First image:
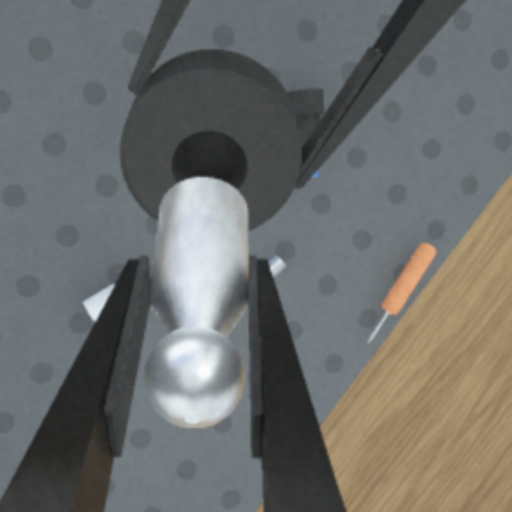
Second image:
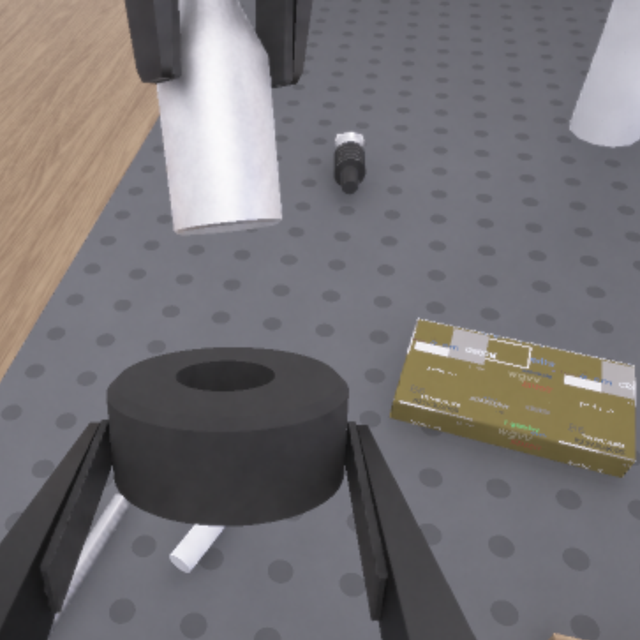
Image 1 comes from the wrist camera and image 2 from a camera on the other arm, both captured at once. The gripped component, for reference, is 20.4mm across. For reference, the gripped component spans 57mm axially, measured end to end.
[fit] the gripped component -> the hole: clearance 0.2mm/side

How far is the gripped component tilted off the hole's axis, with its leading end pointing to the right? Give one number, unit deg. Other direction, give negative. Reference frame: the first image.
-1
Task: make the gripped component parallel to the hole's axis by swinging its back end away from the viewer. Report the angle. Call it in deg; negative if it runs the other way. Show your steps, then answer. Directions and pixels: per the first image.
If it were straight, the gripped component would be seen about 28° from end-on
It's seen about 38° from end-on
Its back end leans 38 - 28 = 10° away from the viewer, so its leading end points toward the viewer
=> -10
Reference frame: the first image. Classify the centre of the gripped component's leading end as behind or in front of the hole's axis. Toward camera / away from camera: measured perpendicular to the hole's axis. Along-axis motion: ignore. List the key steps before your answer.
The first image: leading end at (203, 212), hole at (209, 167)
The second image: leading end at (228, 228), hole at (225, 374)
Let g be the gap along the axis, d the offset away from the first image's camera, and s the offset to the right in the first image
s ≈ -0.4 mm
In the first image it looks 10.4 mm out along the axis: 0.41 g + 0.91 d = 10.4
In the second image it looks 27.6 mm out along the axis: 0.95 g + 0.28 d - 0.11 s = 27.6
Solving: g = 29.6 mm, d = -1.9 mm
=> In front
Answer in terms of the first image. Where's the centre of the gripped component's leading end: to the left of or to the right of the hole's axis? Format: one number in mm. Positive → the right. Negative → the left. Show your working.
Leading end at (203, 212), hole at (209, 167)
Gap along the axis ≈ 29.5 mm
Pushed straight in, it lands at (208, 160)
Its miss has a component of 1.4 px to the left
Scale that way ≈ 3.68 px/mm
Offset = 1.4 / 3.68 = 0.4 mm
=> -0.4
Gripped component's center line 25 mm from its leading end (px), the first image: (199, 287)
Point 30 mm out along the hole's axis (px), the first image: (204, 220)
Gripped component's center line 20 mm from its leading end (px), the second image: (216, 114)
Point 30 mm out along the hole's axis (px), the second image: (222, 225)
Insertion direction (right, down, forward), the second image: [0.02, 0.93, 0.37]
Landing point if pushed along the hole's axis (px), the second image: (230, 377)
